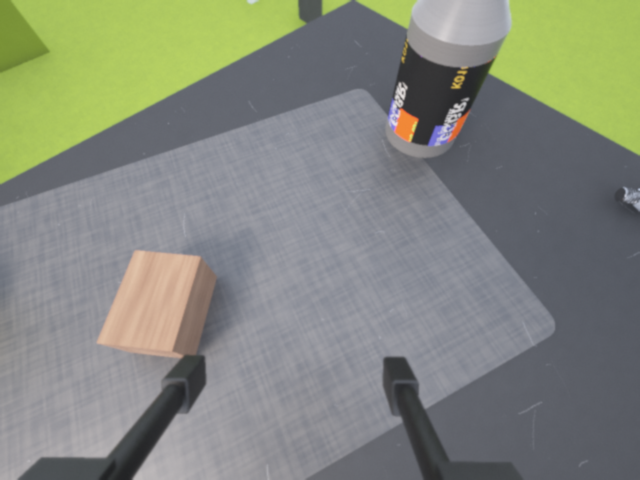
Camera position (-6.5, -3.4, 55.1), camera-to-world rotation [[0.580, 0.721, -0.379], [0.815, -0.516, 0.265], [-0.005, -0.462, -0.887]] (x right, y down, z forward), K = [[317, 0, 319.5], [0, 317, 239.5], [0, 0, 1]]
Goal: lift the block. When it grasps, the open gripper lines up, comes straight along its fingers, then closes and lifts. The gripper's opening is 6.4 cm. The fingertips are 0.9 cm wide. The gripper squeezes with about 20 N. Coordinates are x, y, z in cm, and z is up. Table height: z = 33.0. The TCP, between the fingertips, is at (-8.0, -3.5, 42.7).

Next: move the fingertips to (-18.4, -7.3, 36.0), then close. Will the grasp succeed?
Yes.

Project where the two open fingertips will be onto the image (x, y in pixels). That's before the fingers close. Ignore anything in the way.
(115, 274) and (213, 275)

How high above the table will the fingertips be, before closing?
3.0 cm

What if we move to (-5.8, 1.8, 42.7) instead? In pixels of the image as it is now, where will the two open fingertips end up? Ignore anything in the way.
(358, 331) and (525, 332)

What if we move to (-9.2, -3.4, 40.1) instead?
(214, 349) and (356, 350)

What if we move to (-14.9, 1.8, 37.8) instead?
(260, 227) and (362, 228)

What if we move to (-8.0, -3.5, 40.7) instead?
(221, 374) and (374, 376)

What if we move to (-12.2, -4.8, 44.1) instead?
(110, 286) and (286, 287)

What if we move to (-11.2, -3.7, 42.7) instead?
(167, 300) and (326, 301)

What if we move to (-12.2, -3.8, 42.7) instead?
(155, 284) and (310, 285)
